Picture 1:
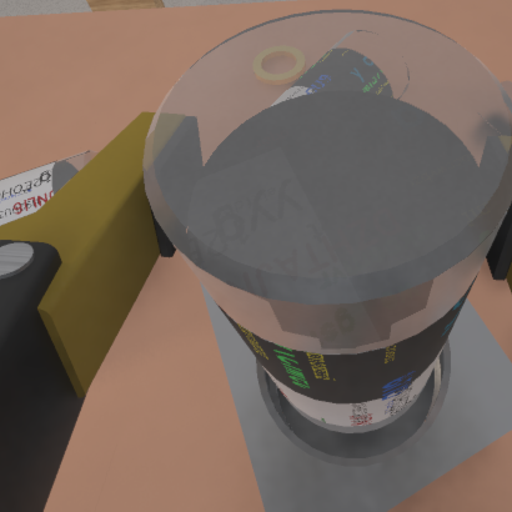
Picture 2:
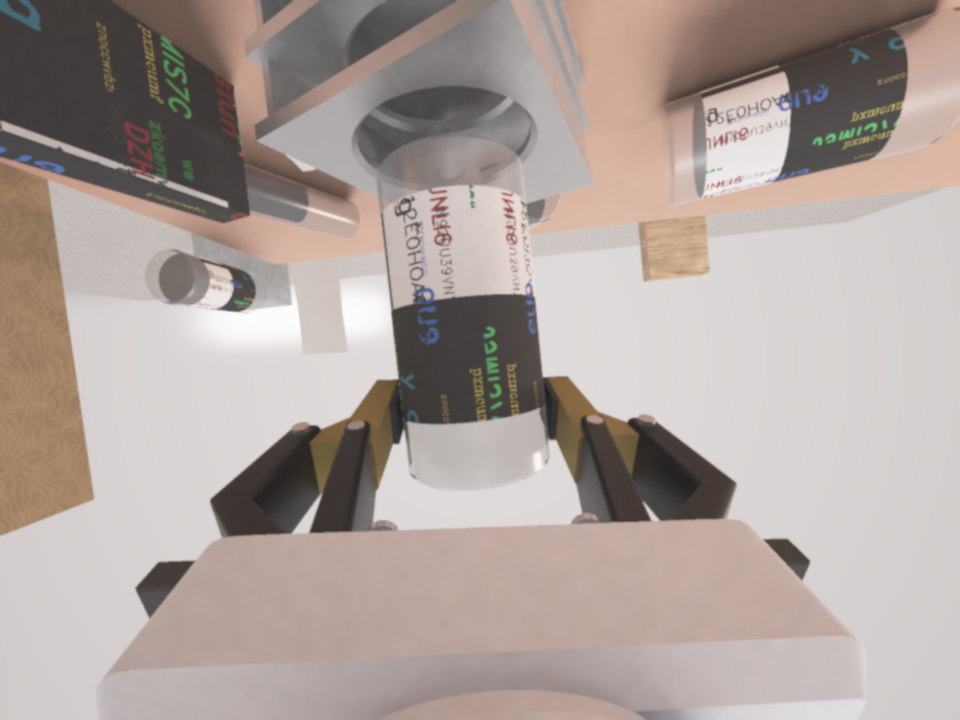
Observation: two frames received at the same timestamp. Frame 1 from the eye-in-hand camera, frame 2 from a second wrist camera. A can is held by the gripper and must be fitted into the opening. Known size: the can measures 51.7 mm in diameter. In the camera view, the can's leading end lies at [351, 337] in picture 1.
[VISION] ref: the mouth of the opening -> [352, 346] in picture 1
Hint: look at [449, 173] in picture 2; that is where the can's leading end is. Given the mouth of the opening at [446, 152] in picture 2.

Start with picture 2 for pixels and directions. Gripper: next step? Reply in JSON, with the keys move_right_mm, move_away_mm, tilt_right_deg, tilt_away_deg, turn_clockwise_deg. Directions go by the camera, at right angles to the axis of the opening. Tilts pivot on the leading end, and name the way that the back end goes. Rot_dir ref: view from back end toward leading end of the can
{"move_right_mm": -0.3, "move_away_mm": -0.6, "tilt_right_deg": 0, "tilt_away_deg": 0, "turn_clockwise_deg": 0}
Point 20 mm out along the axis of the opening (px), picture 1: [350, 327]
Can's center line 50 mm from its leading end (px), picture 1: [345, 274]
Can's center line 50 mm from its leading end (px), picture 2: [464, 312]
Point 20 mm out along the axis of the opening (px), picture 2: [452, 208]
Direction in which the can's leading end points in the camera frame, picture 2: [-0.10, -0.99, -0.04]
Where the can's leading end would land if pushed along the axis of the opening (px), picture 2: [447, 152]
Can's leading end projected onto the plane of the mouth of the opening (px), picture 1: [351, 344]

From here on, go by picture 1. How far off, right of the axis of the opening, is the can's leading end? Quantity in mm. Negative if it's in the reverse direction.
-0.2

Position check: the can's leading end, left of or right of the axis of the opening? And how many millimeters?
Left, 0.2 mm
